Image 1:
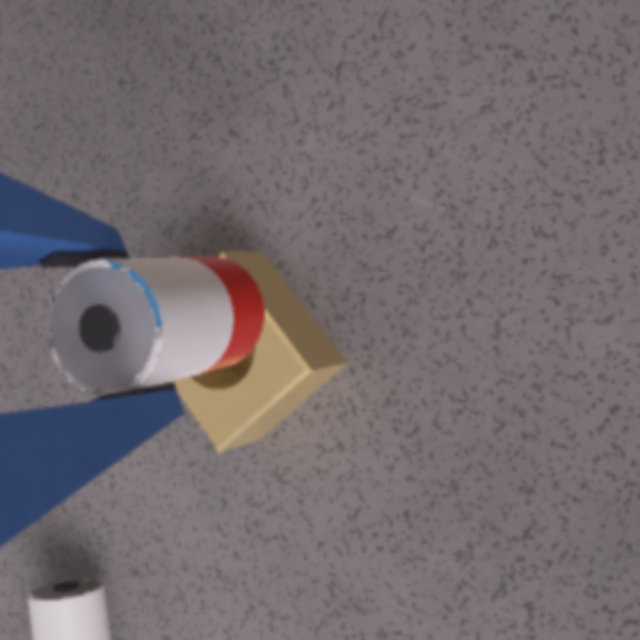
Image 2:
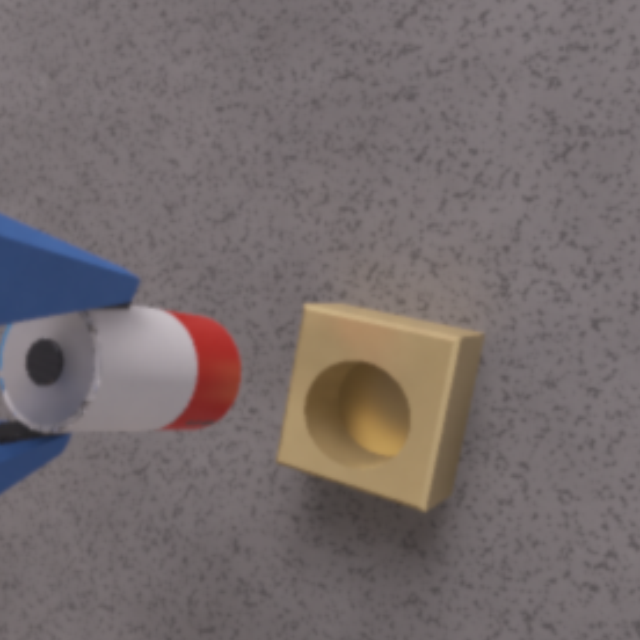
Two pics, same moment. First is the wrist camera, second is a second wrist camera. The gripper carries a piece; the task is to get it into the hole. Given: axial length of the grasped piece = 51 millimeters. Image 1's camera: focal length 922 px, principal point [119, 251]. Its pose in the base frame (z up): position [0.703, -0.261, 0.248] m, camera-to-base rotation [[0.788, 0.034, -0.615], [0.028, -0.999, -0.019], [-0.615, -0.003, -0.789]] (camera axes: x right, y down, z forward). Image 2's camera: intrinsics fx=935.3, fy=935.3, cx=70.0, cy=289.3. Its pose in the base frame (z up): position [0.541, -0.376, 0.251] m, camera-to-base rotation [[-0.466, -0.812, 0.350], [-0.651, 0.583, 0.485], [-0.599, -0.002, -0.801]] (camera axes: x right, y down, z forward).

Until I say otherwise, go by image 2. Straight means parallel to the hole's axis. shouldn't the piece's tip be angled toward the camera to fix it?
no

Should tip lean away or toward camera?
away

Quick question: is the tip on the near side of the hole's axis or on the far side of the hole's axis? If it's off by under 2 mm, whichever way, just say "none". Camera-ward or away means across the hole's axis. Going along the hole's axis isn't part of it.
Far side

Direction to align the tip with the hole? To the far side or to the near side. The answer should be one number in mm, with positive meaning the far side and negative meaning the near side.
-20.3
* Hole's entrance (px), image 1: [214, 343]
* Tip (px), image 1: [214, 311]
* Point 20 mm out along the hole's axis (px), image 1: [174, 348]
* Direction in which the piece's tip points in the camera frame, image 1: [0.52, -0.01, 0.86]
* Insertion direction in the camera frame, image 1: [0.61, 0.00, 0.79]
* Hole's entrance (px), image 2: [355, 414]
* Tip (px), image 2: [192, 372]
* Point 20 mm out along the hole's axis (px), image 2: [324, 423]
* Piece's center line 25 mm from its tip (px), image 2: [126, 367]
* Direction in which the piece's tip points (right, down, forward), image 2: [0.65, 0.10, 0.76]
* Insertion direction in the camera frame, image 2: [0.60, 0.00, 0.80]
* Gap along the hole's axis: 38.5 mm
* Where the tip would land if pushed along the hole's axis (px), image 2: [265, 362]
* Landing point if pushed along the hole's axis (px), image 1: [290, 304]

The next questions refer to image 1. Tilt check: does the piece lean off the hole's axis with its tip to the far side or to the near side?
Far side
